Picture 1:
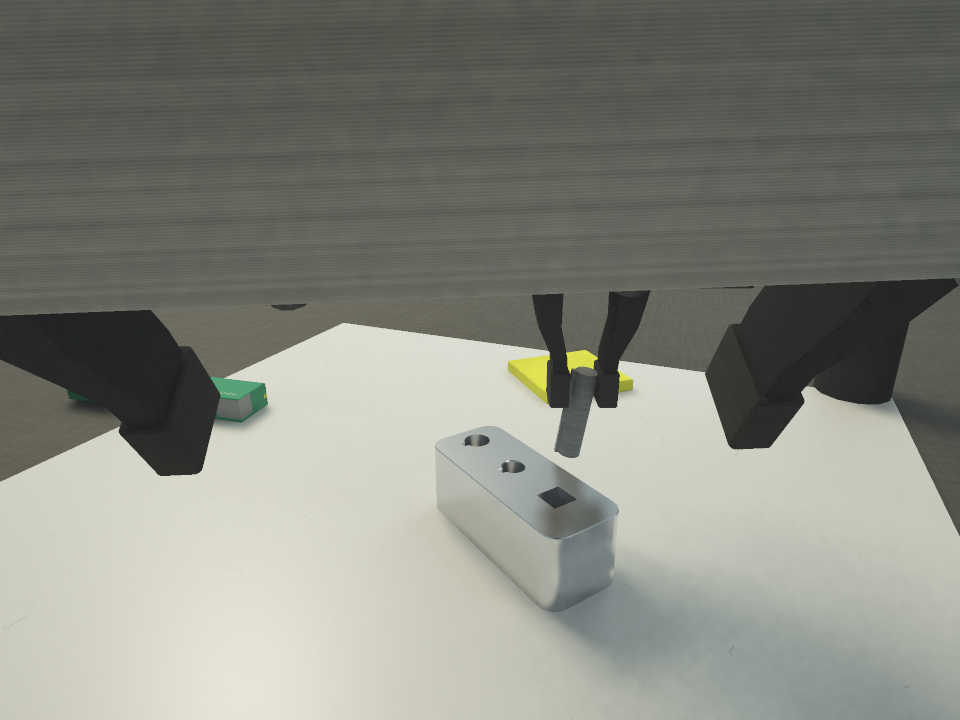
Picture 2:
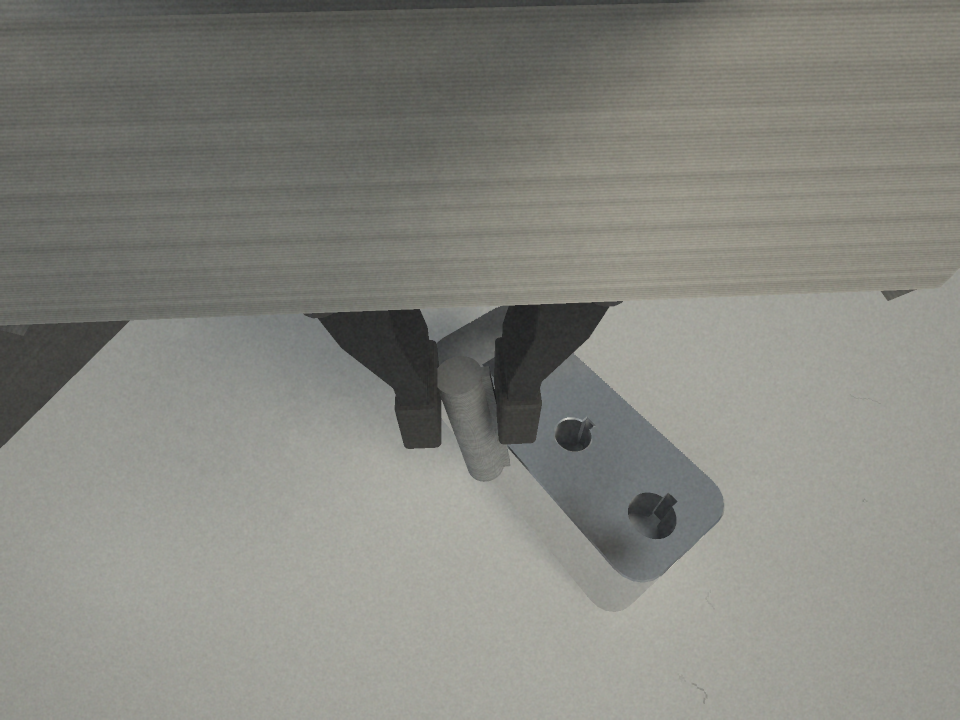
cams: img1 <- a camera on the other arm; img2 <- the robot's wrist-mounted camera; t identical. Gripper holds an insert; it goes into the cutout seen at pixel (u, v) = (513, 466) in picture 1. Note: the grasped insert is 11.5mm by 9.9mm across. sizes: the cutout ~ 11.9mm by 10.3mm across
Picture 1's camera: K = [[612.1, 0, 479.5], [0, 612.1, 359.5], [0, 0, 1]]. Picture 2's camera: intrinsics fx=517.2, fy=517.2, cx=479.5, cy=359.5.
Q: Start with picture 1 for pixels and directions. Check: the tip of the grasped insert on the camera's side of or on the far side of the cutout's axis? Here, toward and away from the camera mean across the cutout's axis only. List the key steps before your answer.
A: Picture 1: bottom at x=568, y=452, cutout at x=513, y=466
Picture 2: bottom at x=485, y=464, cutout at x=573, y=434
Let g be the gap along the axis, d the offset away from picture 1's camera, and s the offset to the right in picture 1
s ≈ 24.1 mm
In picture 1 it looks 7.1 mm out along the axis: 0.86 g + 0.51 d - 0.03 s = 7.1
In picture 2 it looks -14.5 mm out along the axis: 0.5 g - 0.83 d - 0.25 s = -14.5
Solving: g = 2.2 mm, d = 11.6 mm
Final answer: far side
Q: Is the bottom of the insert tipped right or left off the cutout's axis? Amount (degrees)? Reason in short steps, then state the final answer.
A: Bottom at x=568, y=452
30 mm back along its center line: x=582, y=392
If it were straight, that would be at x=571, y=391
The difference has a component of 10.2 px right
At about 2.33 px/mm, that's 10.2 / 2.33 = 4.4 mm
Its rear end leans asin(4.4 / 30) = 8° that way, so its bottom points left
Final answer: 8° left
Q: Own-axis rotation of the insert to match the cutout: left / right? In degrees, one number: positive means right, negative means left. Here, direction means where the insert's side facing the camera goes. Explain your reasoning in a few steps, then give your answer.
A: Across its bottom, its midline runs from x=556, y=450 to x=580, y=453
Matched to the cutout, that would run from x=558, y=454 to x=577, y=449
So it's rolled about 34° left
Final answer: 34
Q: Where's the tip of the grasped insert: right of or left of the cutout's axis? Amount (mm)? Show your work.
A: Bottom at x=568, y=452, cutout at x=513, y=466
Gap along the axis ≈ 2.2 mm
Pushed straight in, it lands at x=568, y=456
Its miss has a component of 54.3 px right
Scale that way ≈ 2.25 px/mm
Offset = 54.3 / 2.25 = 24.1 mm
Final answer: 24.1 mm right
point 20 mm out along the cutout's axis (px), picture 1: x=514, y=425
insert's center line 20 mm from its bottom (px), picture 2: x=473, y=425
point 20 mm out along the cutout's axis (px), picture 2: x=584, y=395
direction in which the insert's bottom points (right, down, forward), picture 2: [0.15, 0.61, 0.77]
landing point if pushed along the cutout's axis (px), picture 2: x=485, y=468
